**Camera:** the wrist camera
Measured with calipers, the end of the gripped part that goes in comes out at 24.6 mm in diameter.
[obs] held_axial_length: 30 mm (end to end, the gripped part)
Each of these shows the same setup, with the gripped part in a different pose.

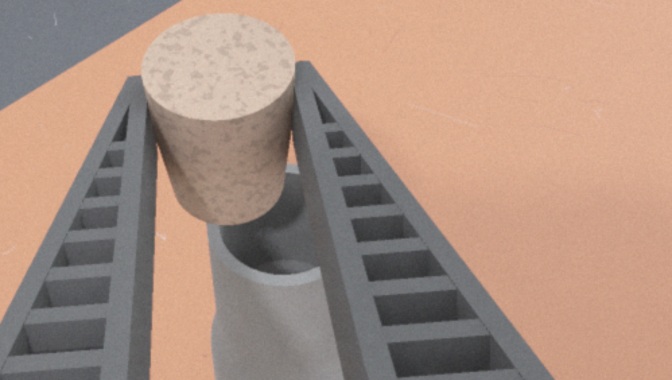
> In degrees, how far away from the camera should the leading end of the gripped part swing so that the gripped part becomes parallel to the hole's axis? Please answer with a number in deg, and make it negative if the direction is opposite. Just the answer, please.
0
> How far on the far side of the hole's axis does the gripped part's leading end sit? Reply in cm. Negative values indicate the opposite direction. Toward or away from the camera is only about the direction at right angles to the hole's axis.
-0.2
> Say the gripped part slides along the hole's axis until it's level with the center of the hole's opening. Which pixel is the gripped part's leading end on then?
(232, 232)
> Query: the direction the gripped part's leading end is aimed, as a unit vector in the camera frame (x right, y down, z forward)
[0.09, 0.72, 0.68]

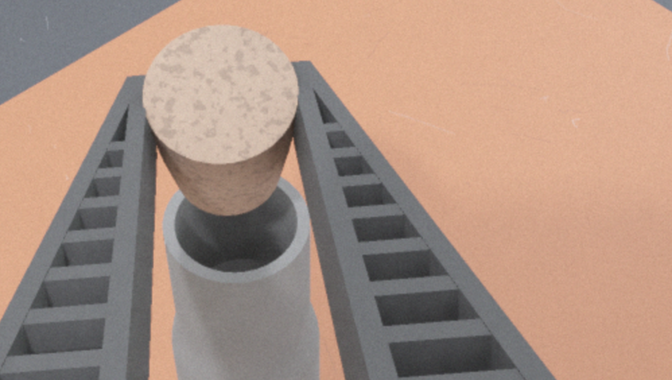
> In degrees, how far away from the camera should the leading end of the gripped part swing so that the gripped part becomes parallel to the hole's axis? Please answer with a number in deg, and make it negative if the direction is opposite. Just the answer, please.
-18
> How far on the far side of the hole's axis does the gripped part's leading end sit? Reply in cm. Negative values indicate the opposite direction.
-0.2
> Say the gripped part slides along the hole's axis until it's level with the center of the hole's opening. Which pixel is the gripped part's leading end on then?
(233, 230)
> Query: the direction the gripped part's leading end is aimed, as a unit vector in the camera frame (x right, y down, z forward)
[0.07, 0.48, 0.87]

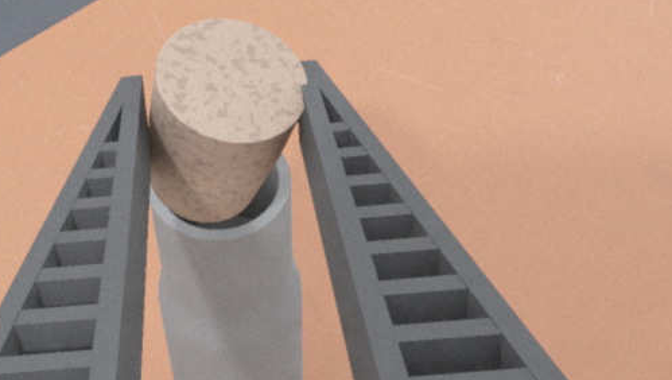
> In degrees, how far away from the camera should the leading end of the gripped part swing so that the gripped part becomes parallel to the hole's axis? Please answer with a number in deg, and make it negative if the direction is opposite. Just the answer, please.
-7
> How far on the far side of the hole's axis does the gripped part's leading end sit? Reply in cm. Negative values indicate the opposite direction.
-1.3
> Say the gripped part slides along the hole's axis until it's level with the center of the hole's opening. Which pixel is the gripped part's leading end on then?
(209, 233)
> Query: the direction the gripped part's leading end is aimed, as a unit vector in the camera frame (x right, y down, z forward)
[-0.15, 0.61, 0.78]
